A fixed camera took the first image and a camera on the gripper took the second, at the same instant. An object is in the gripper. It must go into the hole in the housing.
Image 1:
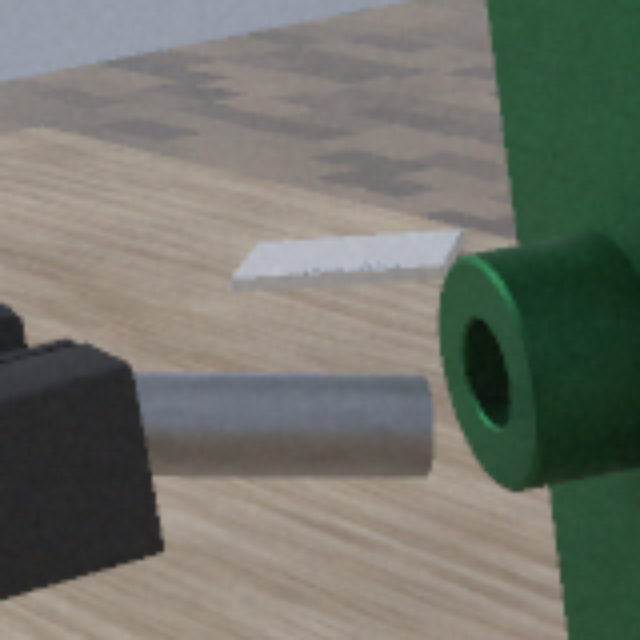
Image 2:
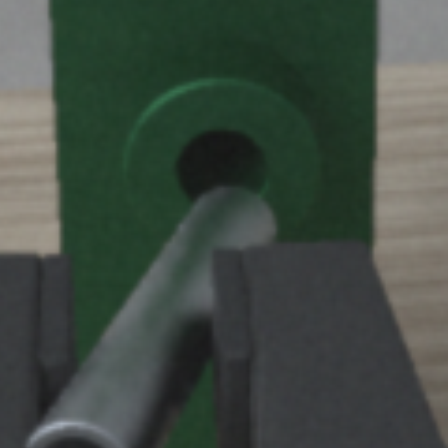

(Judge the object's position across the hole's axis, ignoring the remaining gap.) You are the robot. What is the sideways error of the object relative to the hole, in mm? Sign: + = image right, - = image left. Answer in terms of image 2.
+1.0 mm
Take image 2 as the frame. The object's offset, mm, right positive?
1.0 mm
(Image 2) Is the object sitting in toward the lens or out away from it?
out
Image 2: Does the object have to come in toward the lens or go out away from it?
in
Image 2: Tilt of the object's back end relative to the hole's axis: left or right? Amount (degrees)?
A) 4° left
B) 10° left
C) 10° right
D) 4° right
B
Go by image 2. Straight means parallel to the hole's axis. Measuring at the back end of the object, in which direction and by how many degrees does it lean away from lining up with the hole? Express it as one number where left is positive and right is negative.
+10°
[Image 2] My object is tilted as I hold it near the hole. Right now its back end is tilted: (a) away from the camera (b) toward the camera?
b
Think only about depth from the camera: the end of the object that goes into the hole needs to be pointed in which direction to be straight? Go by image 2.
Toward the camera
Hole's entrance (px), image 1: (485, 373)
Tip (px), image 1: (423, 426)
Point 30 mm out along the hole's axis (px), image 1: (112, 445)
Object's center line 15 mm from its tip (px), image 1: (225, 424)
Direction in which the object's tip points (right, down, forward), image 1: [1.00, 0.02, 0.04]
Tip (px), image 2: (232, 228)
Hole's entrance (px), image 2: (222, 172)
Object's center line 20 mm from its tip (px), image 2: (186, 302)
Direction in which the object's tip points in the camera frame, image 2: [0.20, -0.23, 0.95]
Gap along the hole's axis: 5.9 mm
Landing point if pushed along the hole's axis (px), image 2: (232, 200)
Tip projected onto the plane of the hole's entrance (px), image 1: (495, 412)
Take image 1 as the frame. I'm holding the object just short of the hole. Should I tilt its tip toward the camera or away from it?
Away from the camera.
